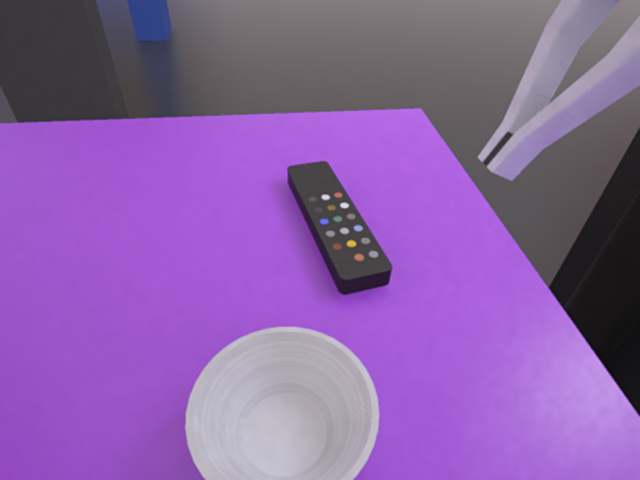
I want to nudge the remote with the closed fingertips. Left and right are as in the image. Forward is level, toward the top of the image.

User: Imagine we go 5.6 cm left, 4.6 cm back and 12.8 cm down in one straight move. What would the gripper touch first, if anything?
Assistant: The table
